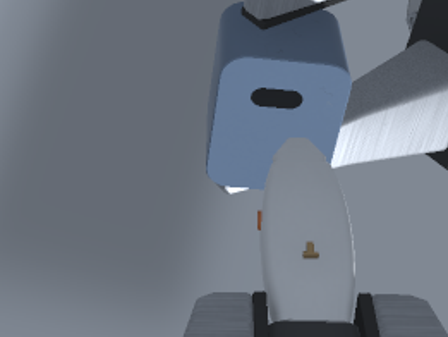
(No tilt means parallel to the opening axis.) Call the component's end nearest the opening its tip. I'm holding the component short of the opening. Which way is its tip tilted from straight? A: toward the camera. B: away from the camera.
A
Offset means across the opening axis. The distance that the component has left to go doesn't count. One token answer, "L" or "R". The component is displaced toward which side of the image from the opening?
R
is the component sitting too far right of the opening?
yes
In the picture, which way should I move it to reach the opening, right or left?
left
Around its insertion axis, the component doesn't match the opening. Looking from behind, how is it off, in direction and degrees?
Counter-clockwise by 6°
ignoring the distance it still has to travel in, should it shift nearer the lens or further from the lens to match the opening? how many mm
further from the lens, 2 mm
